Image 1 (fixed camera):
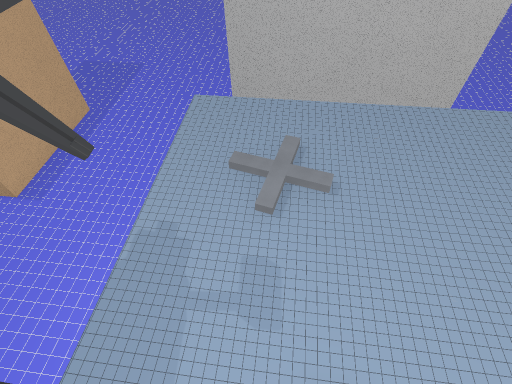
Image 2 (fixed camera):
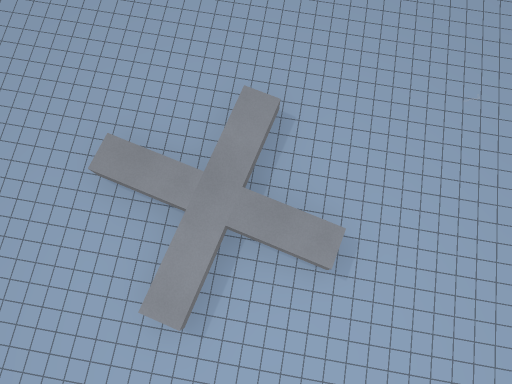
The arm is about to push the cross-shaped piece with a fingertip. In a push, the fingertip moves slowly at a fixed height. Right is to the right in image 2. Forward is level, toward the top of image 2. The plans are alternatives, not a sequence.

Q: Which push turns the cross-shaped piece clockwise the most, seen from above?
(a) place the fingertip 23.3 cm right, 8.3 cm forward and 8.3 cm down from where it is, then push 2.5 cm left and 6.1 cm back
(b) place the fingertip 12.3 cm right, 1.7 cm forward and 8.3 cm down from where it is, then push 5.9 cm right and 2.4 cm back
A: (a)
